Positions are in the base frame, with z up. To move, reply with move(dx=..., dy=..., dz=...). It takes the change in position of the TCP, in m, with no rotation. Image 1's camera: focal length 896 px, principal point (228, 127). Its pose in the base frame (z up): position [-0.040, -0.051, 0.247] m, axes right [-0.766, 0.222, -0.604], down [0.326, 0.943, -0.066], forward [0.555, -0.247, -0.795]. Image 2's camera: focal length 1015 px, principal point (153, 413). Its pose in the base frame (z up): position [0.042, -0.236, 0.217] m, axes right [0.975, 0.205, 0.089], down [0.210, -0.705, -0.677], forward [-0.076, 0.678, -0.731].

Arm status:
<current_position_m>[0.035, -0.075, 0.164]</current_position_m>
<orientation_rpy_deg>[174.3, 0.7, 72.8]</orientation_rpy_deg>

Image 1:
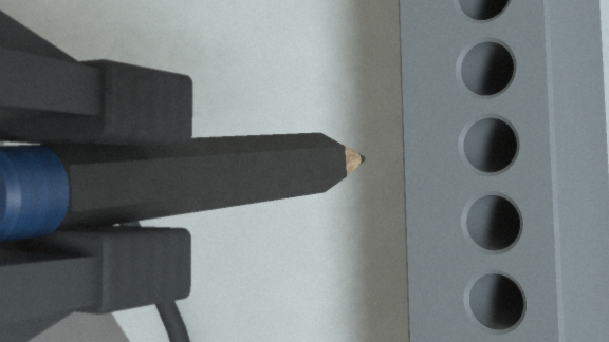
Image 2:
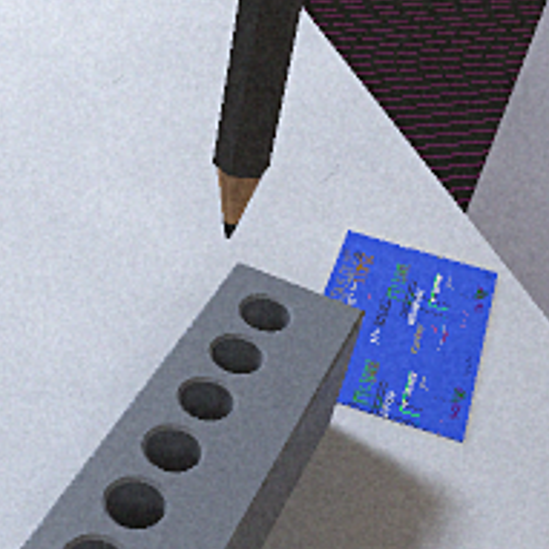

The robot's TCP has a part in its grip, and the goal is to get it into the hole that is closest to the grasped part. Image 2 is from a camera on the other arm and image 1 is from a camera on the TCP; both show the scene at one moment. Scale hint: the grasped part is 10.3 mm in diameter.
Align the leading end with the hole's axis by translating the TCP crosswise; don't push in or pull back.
move(dx=-0.003, dy=-0.005, dz=0.000)

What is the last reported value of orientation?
[174.3, 0.7, 72.8]
